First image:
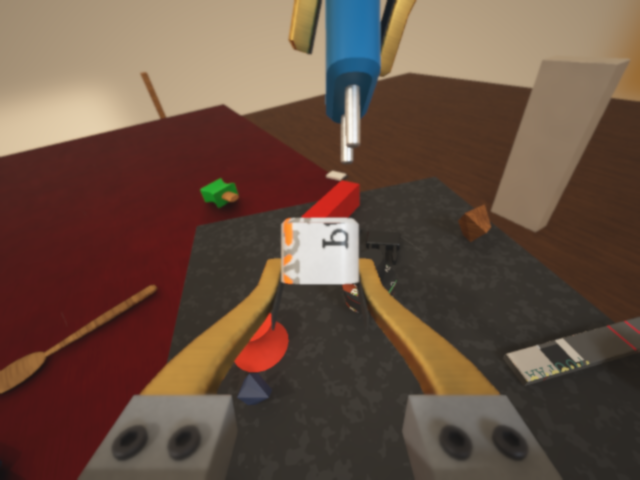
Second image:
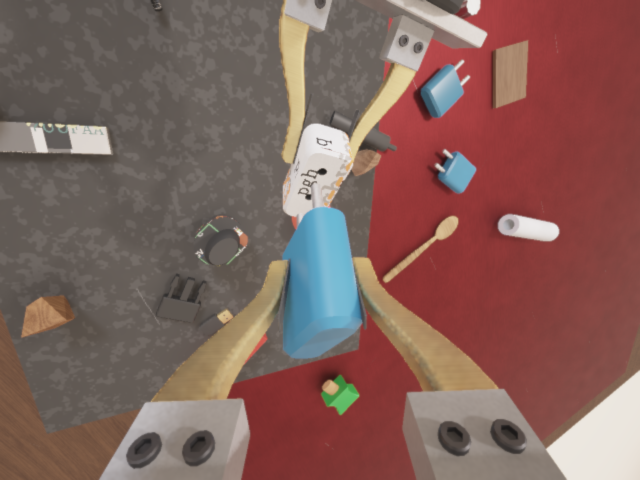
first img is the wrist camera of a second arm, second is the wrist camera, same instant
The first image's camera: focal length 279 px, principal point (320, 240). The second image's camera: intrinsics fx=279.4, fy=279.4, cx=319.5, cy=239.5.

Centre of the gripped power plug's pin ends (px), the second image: (308, 201)
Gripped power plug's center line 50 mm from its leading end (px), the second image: (316, 313)
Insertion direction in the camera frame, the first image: [0.00, 1.00, -0.01]
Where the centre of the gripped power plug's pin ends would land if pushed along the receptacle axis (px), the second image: (305, 167)

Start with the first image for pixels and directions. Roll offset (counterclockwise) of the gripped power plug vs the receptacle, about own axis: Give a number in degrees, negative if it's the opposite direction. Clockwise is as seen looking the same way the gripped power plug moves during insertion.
-1
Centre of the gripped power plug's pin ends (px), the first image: (349, 155)
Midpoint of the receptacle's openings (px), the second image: (315, 185)

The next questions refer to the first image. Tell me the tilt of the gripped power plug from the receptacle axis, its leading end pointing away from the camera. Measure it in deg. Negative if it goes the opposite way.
+1
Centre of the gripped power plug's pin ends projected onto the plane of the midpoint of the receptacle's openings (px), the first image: (349, 220)

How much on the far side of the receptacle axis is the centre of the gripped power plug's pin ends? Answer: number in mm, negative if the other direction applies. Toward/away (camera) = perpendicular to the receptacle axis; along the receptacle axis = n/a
-9.2

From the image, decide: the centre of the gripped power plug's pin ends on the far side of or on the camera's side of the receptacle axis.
Camera's side
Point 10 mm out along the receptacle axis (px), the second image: (316, 199)
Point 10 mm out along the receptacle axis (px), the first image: (323, 195)

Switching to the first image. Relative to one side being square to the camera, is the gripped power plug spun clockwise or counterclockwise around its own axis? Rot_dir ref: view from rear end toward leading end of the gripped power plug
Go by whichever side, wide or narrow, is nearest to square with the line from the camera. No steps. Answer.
Counterclockwise

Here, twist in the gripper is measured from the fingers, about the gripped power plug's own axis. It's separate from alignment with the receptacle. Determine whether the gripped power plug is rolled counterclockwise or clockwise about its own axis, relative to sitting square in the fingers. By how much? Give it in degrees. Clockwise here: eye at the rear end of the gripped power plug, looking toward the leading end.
Clockwise, 23 deg
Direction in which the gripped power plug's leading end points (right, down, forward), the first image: [0.01, 1.00, 0.01]
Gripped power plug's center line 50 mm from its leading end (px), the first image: (348, 5)
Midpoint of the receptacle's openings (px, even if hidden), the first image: (323, 222)

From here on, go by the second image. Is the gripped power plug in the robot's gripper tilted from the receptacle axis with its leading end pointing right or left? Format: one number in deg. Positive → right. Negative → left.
-1

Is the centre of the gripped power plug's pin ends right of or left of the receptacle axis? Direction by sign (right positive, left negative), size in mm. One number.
-4.1

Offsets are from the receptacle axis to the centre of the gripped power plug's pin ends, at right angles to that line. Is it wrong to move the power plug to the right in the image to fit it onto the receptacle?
No

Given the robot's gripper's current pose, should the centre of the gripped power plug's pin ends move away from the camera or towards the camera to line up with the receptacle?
Away

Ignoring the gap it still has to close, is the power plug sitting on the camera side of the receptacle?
Yes
